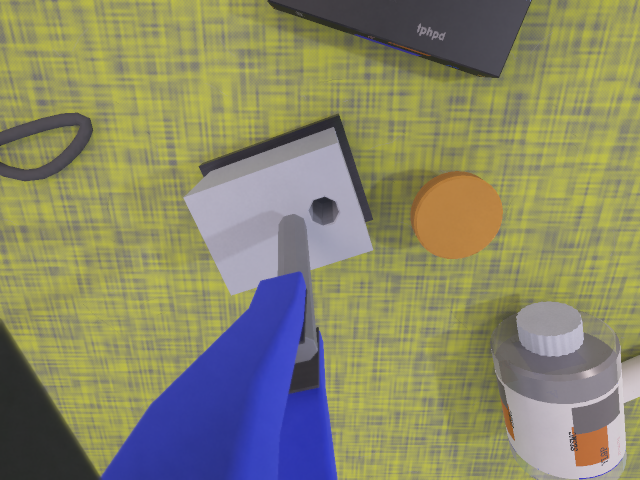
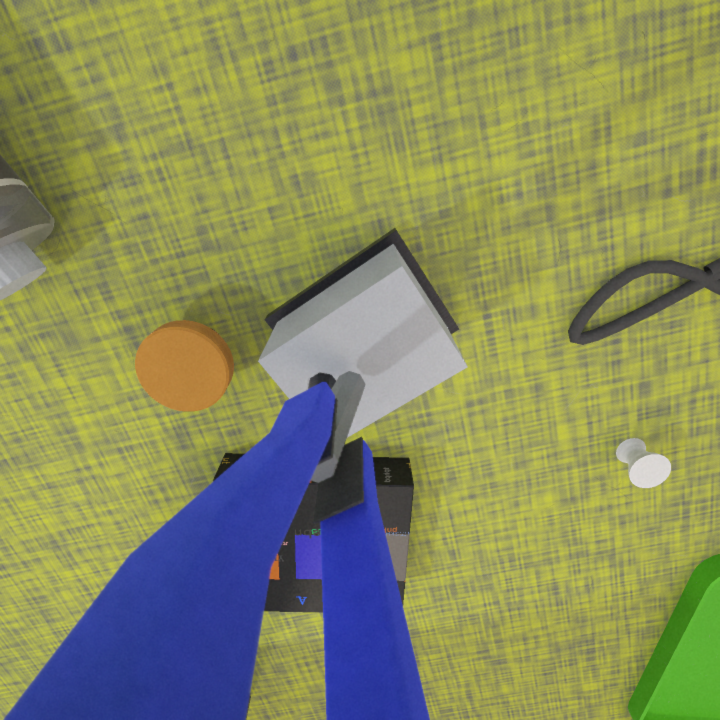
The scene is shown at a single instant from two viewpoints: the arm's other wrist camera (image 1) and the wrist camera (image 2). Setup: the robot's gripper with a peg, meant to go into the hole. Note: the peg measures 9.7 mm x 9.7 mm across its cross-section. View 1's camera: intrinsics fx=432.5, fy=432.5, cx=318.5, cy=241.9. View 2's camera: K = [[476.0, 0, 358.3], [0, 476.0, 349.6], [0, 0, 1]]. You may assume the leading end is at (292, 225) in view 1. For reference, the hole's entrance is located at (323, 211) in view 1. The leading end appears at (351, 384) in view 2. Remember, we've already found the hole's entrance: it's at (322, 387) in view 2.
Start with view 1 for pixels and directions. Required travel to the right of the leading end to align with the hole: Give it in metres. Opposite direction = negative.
+0.012

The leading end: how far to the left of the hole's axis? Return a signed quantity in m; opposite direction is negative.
+0.012

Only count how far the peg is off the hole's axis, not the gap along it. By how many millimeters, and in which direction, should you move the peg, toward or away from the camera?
3 mm toward the camera

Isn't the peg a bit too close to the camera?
No

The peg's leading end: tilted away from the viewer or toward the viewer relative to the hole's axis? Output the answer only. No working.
Toward

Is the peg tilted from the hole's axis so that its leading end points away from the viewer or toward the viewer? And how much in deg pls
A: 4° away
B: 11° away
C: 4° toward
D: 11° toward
D

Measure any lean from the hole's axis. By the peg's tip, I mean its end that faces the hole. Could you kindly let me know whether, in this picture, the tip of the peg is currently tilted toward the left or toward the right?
The tip is tilted toward the left.
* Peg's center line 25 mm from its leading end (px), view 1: (294, 265)
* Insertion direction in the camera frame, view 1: [0.00, -0.38, 0.93]
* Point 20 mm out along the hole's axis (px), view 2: (318, 413)
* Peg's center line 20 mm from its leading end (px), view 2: (342, 403)
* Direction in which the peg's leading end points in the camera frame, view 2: [0.12, -0.22, 0.97]
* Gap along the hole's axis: 0.009 m
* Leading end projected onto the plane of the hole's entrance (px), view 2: (351, 374)
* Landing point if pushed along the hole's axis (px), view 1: (293, 217)

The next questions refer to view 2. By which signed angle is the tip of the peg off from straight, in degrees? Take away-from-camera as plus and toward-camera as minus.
+9°
